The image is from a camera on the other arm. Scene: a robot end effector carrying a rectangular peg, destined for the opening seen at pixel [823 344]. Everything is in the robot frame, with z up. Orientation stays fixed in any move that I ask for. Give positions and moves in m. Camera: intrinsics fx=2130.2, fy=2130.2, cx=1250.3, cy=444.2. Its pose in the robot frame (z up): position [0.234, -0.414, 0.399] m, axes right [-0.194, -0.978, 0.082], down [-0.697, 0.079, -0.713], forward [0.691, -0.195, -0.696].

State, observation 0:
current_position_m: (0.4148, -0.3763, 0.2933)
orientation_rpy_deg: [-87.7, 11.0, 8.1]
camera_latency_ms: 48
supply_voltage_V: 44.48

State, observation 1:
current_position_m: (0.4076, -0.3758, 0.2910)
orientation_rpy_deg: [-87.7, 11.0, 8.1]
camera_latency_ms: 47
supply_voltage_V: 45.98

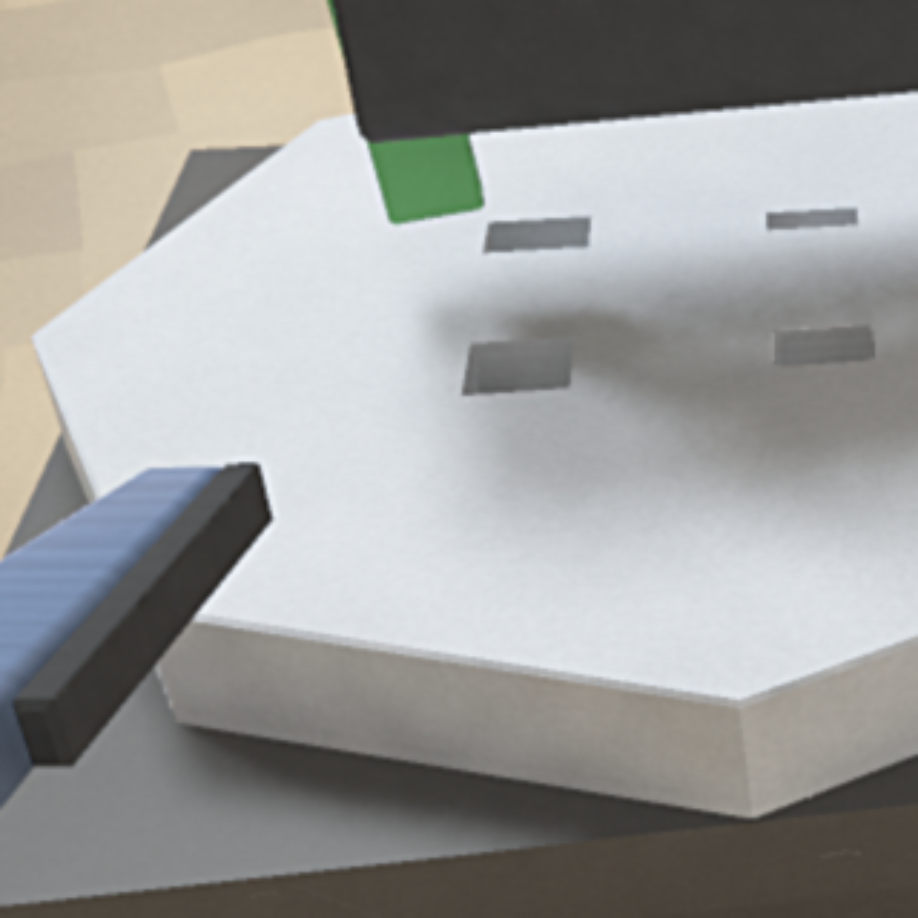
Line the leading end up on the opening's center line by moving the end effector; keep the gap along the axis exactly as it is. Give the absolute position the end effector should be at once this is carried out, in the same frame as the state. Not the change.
(0.3921, -0.4103, 0.2941)
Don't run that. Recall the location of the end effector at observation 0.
(0.4148, -0.3763, 0.2933)
